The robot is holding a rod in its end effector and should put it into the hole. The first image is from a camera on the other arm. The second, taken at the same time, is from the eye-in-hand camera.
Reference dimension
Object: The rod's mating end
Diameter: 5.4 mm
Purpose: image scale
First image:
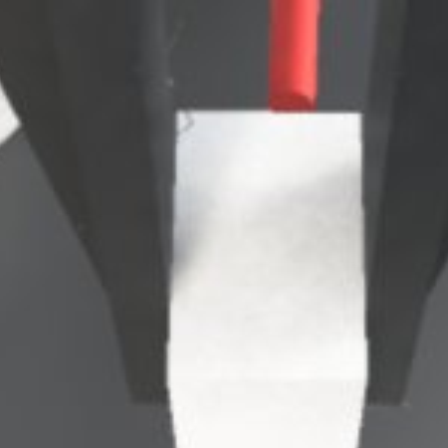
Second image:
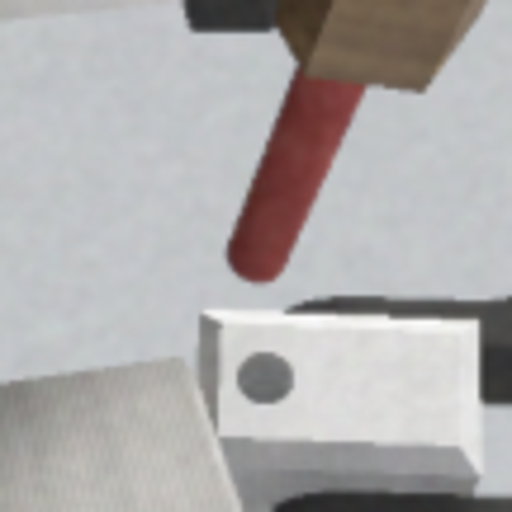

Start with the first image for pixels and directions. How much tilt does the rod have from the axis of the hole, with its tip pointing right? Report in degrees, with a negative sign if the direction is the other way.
-2
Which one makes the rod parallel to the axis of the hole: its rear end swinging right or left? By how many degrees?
2° left
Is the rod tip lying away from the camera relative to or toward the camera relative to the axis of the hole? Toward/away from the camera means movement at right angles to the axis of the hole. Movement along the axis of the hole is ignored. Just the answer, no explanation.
Away
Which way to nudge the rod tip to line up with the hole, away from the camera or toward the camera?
Toward
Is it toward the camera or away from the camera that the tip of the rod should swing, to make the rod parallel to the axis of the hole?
Toward
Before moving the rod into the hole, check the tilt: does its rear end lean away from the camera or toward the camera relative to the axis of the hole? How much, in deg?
10° toward
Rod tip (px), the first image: (290, 106)
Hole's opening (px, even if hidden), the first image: (270, 251)
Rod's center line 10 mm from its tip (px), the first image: (293, 29)
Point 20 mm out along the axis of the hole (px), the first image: (271, 107)
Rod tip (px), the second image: (256, 256)
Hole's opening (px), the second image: (265, 378)
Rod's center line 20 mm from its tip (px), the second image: (306, 136)
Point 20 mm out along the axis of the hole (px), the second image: (272, 289)
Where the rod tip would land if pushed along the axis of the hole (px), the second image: (250, 356)
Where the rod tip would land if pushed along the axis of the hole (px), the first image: (290, 260)
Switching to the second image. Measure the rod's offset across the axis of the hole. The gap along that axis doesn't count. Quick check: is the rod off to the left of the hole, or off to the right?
It's off to the left.
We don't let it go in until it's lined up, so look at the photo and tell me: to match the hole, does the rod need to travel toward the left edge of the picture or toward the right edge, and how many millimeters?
Toward the right edge, 1.6 mm
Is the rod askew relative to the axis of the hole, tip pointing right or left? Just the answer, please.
Left
